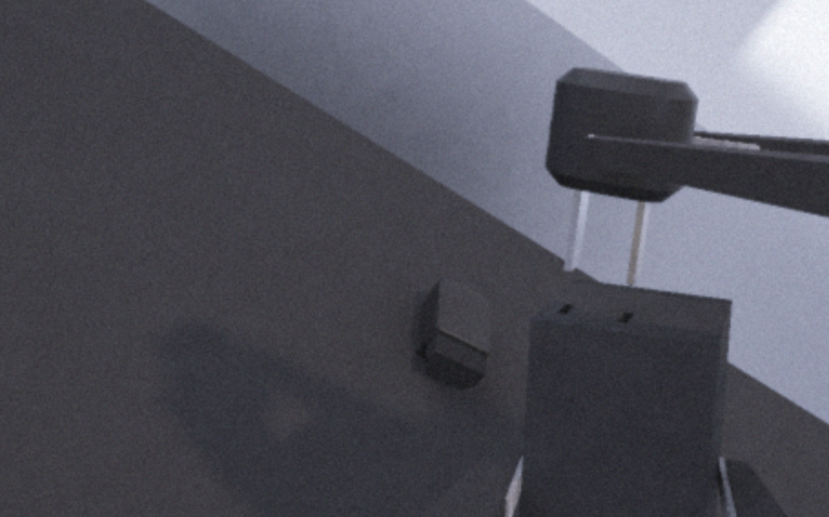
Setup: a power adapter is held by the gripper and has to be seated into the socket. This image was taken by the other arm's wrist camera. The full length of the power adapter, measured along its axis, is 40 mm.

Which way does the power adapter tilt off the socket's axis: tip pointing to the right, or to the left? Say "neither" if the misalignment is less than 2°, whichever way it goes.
left

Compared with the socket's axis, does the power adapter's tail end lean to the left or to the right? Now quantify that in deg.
right, 4.3°

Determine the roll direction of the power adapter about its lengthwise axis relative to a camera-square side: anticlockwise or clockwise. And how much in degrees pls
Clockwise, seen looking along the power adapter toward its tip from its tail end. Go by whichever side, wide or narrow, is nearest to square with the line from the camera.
clockwise, 11.5°

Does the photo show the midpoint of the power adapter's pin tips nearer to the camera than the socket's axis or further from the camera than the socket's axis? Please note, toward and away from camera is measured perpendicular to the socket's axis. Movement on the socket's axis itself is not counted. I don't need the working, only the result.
nearer

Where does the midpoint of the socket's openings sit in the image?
(595, 313)

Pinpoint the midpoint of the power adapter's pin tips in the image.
(601, 275)

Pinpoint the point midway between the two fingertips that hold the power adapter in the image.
(601, 142)

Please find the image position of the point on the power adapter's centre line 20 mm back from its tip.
(615, 176)

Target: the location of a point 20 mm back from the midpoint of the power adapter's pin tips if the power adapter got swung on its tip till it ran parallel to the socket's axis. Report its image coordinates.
(608, 175)

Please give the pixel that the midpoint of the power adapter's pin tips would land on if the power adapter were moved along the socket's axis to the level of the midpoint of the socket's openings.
(598, 320)
